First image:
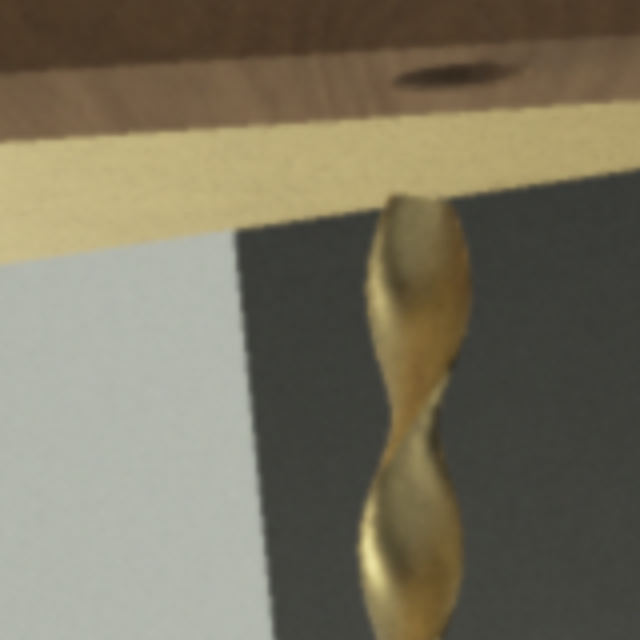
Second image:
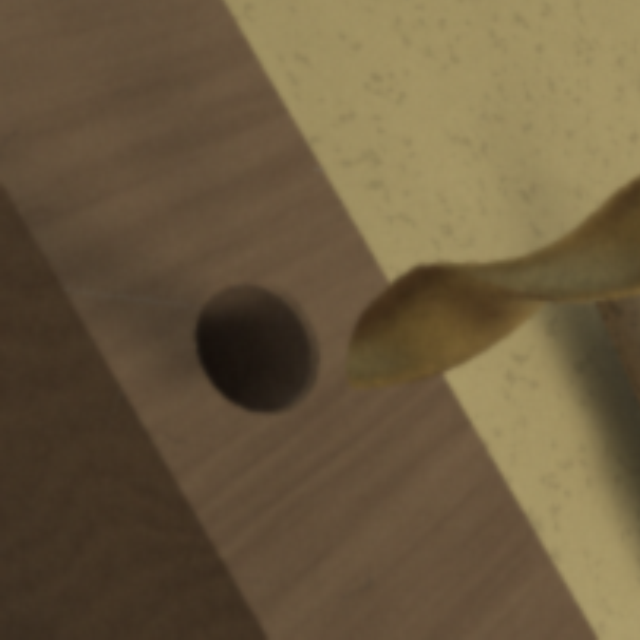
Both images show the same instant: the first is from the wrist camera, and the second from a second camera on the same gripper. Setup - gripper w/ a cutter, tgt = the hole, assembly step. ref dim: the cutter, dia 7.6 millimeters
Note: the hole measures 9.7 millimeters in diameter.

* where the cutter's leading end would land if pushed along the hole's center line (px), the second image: [279, 394]
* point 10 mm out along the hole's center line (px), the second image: [360, 284]
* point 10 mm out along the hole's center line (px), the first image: [476, 215]
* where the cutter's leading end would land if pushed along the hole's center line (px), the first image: [410, 79]
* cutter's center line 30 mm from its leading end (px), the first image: [409, 616]
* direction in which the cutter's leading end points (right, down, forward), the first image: [0.03, -1.00, -0.01]
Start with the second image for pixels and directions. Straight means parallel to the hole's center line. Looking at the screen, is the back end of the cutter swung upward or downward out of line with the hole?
downward
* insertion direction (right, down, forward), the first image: [-0.09, -1.00, -0.03]
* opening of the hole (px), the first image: [463, 78]
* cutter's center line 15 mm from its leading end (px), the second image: [544, 273]
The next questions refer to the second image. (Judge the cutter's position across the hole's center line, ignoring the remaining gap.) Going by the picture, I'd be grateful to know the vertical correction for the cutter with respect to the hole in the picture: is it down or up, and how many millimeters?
Up, 4 mm
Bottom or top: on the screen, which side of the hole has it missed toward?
bottom
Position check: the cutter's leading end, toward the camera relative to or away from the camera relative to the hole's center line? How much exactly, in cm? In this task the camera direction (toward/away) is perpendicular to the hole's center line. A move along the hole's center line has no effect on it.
toward, 0.1 cm
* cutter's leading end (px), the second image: [370, 342]
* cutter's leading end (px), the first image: [422, 202]
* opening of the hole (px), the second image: [259, 344]
